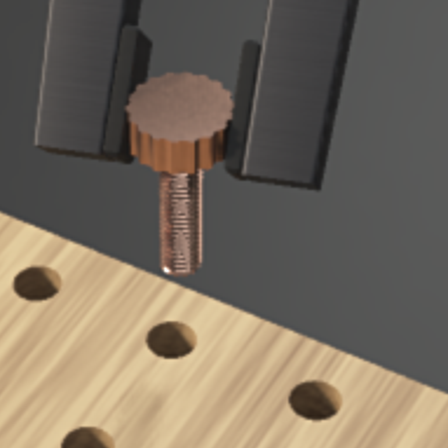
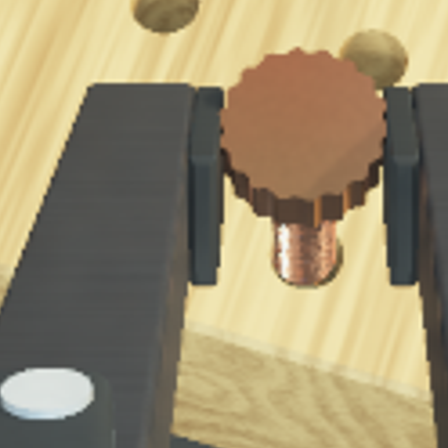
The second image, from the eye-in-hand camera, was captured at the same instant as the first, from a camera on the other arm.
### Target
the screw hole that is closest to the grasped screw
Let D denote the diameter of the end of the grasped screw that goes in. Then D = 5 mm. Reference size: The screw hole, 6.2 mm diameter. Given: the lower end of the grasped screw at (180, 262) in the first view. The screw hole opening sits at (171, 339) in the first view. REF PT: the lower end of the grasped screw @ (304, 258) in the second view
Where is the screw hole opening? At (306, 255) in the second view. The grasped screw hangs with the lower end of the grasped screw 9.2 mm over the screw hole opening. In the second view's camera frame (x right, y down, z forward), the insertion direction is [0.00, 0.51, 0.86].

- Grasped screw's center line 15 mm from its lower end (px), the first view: (180, 168)
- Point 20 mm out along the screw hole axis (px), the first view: (170, 220)
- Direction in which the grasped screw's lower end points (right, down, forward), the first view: [0.06, 0.71, 0.70]
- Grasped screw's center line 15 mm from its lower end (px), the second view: (303, 178)
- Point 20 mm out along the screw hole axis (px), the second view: (307, 150)
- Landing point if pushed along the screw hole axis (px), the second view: (304, 302)
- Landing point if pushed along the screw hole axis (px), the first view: (180, 315)
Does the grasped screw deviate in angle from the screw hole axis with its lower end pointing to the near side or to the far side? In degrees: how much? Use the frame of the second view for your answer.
0°
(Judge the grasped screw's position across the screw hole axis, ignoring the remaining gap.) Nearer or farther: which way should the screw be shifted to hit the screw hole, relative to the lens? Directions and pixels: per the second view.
Farther
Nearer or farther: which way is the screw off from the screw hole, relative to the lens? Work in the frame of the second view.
Nearer
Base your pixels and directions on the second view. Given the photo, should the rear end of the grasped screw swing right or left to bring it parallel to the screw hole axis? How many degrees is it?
0°
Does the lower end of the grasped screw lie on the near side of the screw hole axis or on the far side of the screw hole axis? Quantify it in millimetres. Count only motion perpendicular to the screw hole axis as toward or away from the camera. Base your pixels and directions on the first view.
4.0 mm to the far side
